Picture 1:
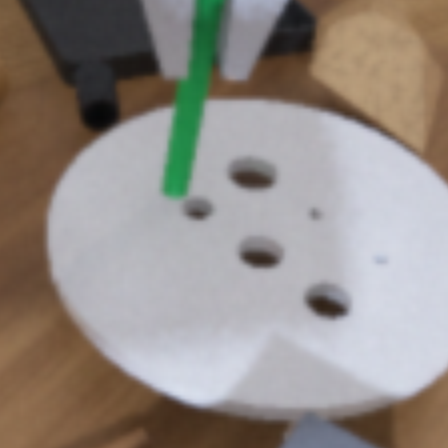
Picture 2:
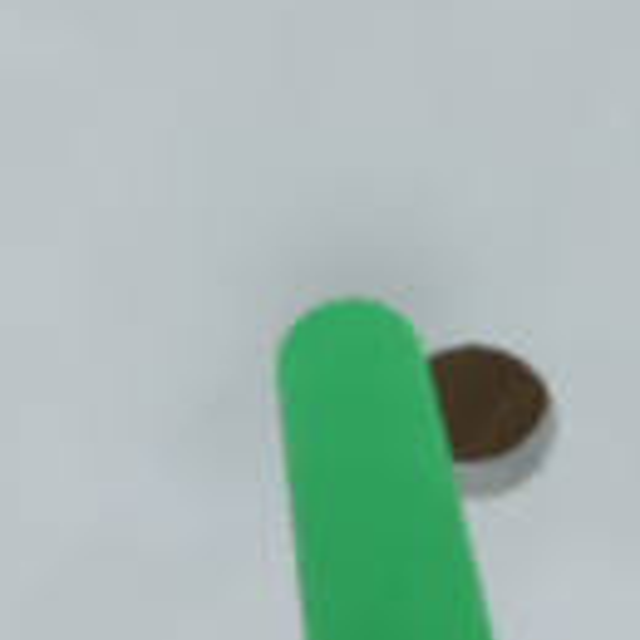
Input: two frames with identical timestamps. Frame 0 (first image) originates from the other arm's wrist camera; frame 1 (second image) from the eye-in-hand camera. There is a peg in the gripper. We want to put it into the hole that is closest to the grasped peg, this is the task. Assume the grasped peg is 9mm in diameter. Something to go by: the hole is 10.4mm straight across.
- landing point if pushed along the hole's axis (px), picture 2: (350, 350)
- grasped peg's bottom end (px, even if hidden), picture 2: (349, 365)
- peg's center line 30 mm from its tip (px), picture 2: (389, 591)
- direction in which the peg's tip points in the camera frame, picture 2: [-0.04, -0.28, 0.96]
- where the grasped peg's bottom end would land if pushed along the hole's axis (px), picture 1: (174, 196)
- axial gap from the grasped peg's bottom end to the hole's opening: 2.4 mm
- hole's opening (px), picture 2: (471, 425)
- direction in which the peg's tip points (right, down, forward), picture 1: [-0.10, 0.62, 0.78]
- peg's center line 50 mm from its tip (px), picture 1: (197, 59)
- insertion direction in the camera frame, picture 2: [0.04, -0.29, 0.96]
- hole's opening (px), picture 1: (197, 207)
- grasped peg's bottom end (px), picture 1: (174, 190)
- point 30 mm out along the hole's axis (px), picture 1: (205, 132)
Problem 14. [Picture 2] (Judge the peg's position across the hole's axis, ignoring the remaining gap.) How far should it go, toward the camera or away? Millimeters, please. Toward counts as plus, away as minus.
-5.2 mm
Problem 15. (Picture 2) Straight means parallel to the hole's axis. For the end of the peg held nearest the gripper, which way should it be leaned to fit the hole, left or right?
left
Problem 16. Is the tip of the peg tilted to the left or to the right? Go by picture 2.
The tip is tilted to the left.
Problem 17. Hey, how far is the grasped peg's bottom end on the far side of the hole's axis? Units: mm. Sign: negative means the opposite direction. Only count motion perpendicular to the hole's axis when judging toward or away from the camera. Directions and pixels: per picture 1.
+4.4
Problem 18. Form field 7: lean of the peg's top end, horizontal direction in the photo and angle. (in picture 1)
Right, 4.4°
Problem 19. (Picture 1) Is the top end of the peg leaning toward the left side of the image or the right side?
Right side
